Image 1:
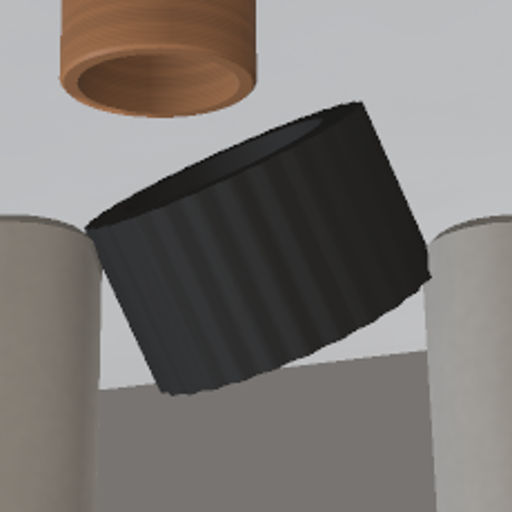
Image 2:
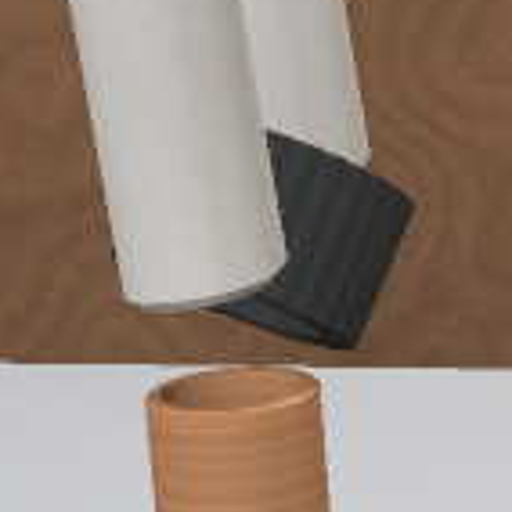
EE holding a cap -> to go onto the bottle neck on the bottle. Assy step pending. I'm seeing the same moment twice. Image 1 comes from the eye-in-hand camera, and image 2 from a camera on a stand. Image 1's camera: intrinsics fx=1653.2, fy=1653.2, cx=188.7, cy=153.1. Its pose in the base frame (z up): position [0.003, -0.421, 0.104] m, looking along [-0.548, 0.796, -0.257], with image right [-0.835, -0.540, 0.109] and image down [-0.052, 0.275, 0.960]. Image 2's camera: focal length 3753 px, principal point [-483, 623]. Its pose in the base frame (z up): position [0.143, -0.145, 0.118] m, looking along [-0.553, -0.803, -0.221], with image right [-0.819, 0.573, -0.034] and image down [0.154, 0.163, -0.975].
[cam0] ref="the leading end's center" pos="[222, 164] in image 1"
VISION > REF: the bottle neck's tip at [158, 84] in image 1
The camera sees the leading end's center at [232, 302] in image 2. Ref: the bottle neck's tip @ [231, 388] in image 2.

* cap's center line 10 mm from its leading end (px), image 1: [288, 307]
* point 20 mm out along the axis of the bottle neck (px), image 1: [156, 395]
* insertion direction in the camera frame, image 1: [0.00, -0.95, 0.33]
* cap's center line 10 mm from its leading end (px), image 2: [284, 175]
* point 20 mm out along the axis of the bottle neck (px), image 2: [208, 118]
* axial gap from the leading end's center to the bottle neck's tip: 5.5 mm
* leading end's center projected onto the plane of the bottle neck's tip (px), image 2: [238, 374]
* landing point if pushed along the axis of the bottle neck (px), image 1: [222, 83]
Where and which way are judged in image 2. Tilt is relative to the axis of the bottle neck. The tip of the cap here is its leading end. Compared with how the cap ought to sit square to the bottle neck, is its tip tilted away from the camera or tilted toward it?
Toward it
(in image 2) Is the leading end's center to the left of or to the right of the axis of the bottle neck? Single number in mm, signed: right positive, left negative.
0.6
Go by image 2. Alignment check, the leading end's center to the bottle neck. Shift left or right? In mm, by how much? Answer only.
0.6 mm left
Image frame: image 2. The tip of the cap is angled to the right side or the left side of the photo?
It is angled to the left side.
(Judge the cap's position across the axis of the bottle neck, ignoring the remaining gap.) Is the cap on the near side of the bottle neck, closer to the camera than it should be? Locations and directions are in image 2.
No
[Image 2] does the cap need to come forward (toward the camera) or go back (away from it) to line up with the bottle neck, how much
forward, 4.0 mm
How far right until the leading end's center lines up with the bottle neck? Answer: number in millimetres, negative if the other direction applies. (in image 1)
-4.1
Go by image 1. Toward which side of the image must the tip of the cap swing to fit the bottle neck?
Right
